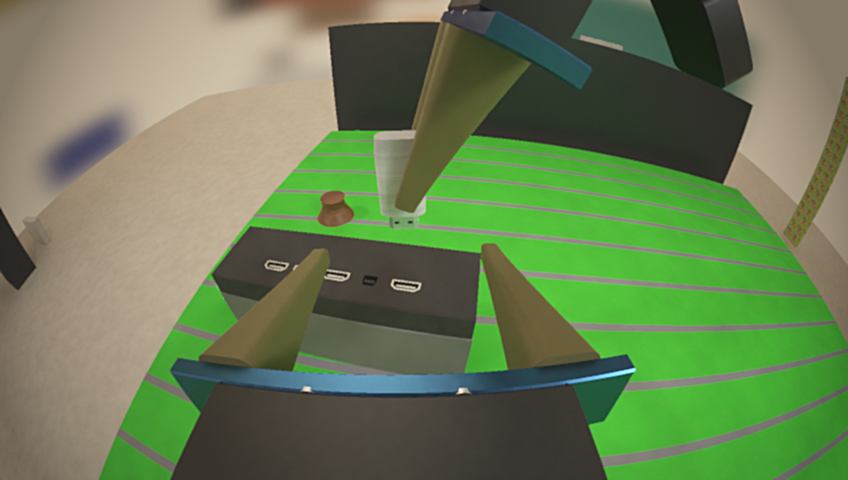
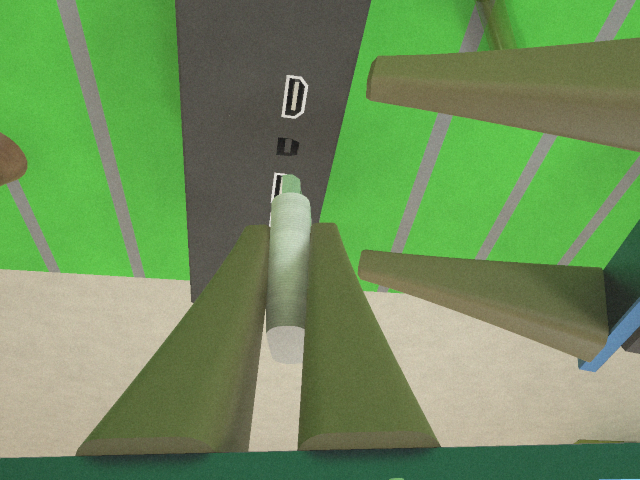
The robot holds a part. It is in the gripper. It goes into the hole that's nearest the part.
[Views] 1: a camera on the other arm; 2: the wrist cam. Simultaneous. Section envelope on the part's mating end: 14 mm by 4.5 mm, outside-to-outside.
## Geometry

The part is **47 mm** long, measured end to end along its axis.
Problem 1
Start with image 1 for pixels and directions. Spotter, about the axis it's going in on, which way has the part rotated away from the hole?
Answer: Counterclockwise
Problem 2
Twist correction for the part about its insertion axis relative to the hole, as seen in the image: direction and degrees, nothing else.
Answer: clockwise 11°
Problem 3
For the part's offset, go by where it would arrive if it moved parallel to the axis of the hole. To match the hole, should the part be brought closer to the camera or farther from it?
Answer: Farther
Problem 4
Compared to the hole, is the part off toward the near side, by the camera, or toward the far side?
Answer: Toward the near side, 0.8 mm.
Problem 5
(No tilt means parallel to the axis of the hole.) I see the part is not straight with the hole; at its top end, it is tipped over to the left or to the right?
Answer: It is tipped to the left.
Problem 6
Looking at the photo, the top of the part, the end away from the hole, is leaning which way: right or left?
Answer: left
